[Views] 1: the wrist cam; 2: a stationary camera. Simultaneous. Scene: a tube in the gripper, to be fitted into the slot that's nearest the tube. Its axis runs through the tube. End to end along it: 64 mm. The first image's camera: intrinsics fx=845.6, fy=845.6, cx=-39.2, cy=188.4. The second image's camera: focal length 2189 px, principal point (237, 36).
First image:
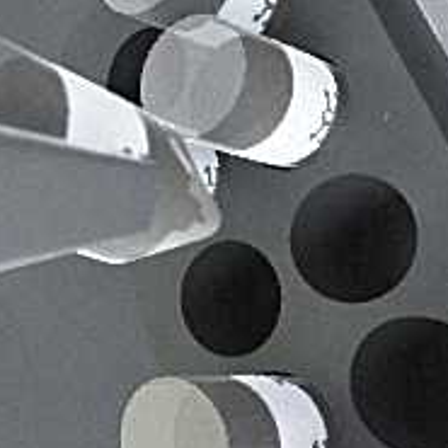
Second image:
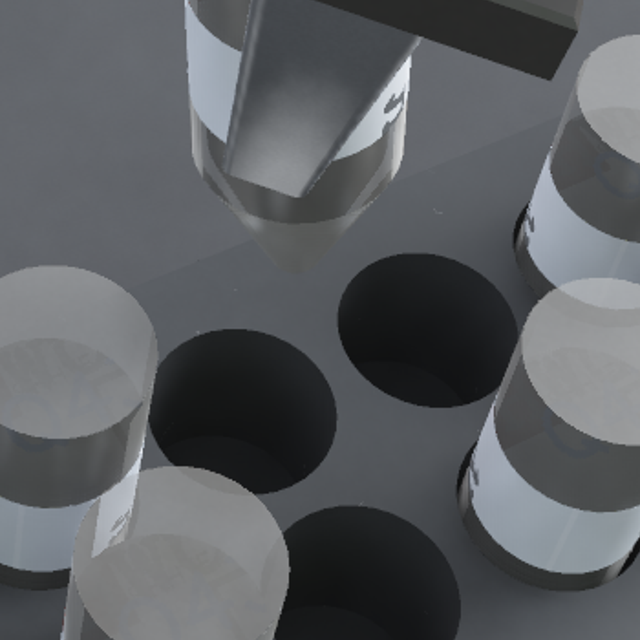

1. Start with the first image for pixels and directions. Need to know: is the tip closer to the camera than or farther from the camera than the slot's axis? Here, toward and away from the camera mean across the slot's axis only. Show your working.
The first image: tip at (205, 220), slot at (349, 237)
The second image: tip at (295, 252), slot at (242, 409)
Let g be the gap along the axis, d the offset away from the first image's camera, and s the offset downward in the first image
s ≈ 1.5 mm
In the first image it looks 22.6 mm out along the axis: 0.47 g + 0.88 d - 0.01 s = 22.6
In the second image it looks 19.5 mm out along the axis: 0.53 g - 0.84 d + 0.08 s = 19.5
Solving: g = 41.9 mm, d = 3.3 mm
Answer: Farther

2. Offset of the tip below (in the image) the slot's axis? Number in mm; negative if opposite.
1.5

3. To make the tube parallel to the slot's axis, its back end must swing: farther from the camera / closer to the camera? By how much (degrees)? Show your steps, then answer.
Tip at (205, 220)
10 mm back along its center line: (170, 206)
If it were straight, that would be at (168, 214)
The difference has a component of 0.0 px closer to the camera
At about 4.86 px/mm, that's 0.0 / 4.86 = 0.0 mm
Its back end leans asin(0.0 / 10) = 0° that way
Answer: 0 degrees

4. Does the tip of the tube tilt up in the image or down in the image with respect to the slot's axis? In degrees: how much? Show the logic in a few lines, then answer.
Tip at (205, 220)
10 mm back along its center line: (170, 206)
If it were straight, that would be at (168, 214)
The difference has a component of 8.1 px up in the image
At about 6.06 px/mm, that's 8.1 / 6.06 = 1.3 mm
Its back end leans asin(1.3 / 10) = 7° that way, so its tip points down in the image
Answer: Down, 7 degrees
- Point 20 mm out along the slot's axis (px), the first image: (295, 227)
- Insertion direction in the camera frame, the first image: [0.78, 0.13, 0.61]
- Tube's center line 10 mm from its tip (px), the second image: (296, 201)
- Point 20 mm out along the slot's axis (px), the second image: (261, 327)
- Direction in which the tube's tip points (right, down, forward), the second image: [0.01, 0.67, 0.74]
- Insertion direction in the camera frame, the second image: [-0.12, 0.65, 0.75]
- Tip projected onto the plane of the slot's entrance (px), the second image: (250, 433)
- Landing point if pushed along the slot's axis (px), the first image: (331, 242)

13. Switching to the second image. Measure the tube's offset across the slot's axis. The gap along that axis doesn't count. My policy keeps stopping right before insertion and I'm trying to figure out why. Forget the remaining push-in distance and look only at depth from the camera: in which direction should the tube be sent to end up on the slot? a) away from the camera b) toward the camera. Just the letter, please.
a

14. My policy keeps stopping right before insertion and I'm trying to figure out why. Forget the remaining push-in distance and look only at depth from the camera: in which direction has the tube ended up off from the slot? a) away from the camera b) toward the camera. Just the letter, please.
b
